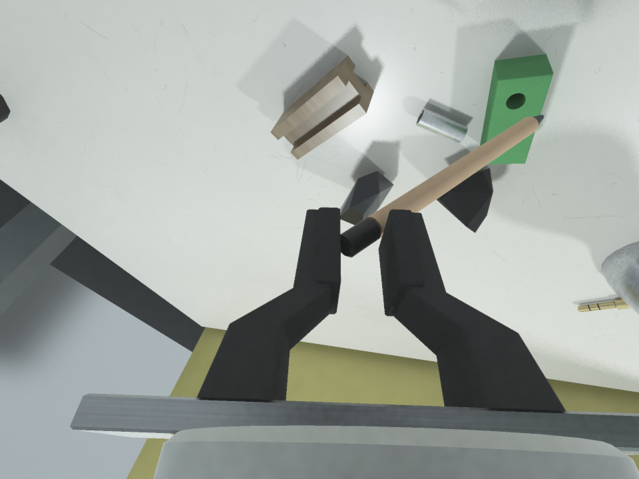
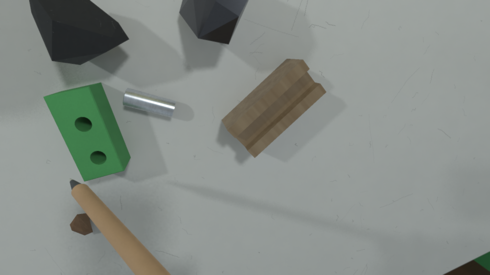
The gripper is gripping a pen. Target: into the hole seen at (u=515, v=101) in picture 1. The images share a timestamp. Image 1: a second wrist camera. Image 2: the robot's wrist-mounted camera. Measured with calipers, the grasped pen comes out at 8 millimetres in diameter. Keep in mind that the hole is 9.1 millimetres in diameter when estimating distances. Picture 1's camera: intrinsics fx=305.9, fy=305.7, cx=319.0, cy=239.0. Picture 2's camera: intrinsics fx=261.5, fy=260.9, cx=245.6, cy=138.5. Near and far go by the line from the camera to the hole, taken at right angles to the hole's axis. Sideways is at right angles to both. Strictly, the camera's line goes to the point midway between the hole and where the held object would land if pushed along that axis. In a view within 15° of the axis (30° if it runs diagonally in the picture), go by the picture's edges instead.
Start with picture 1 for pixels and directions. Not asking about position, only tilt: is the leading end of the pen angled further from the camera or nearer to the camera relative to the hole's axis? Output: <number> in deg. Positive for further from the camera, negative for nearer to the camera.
25.0

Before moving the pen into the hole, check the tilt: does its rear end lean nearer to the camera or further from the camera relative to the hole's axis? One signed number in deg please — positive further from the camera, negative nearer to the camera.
-25.0

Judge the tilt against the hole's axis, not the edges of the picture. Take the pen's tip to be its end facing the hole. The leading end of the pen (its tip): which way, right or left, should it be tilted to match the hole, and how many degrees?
Left, 25.3°

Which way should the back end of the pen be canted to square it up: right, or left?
It should be canted right.

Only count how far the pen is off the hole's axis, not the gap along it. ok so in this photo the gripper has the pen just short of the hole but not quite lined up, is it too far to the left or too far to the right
too far to the right

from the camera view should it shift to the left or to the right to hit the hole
to the left
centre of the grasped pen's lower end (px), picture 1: (545, 114)
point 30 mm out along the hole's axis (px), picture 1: (522, 132)
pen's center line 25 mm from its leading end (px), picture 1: (520, 131)
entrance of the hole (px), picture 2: (98, 157)
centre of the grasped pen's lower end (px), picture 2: (69, 178)
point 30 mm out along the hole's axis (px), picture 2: (80, 179)
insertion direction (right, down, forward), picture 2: [-0.22, -0.31, 0.93]
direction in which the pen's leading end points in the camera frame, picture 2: [-0.74, -0.28, 0.62]
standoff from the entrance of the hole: 18.6 mm
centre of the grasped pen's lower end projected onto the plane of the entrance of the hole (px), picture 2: (81, 165)
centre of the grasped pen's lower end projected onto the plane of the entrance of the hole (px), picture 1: (539, 95)

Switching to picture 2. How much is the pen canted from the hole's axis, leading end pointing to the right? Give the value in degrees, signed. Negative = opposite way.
-34.6

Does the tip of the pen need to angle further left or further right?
Further right
